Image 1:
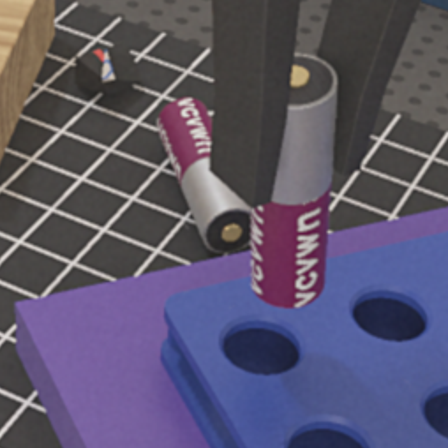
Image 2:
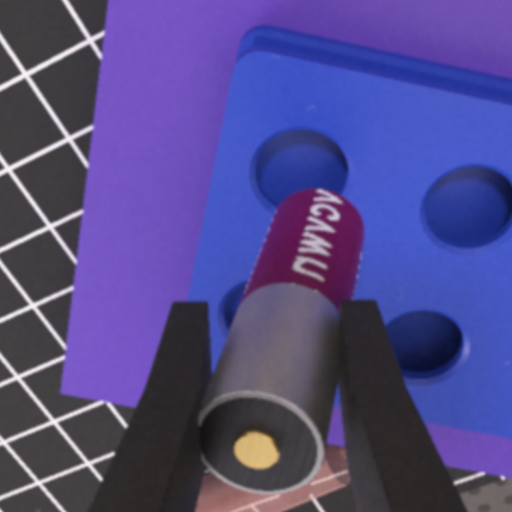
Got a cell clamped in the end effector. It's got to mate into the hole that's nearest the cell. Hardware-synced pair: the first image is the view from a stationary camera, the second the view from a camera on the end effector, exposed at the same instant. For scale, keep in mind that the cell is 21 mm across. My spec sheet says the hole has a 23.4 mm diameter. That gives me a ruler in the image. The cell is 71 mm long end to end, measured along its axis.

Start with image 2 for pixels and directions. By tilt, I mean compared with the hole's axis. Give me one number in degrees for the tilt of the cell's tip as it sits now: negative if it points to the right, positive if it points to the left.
-8.2°
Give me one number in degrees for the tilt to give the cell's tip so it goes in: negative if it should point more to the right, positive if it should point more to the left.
+8.2°
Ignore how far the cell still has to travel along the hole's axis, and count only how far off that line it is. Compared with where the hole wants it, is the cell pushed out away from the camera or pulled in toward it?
Pushed out
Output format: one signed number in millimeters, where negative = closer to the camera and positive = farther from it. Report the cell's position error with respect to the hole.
2.1
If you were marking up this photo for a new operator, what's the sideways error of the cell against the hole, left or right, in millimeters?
Right, 4.0 mm
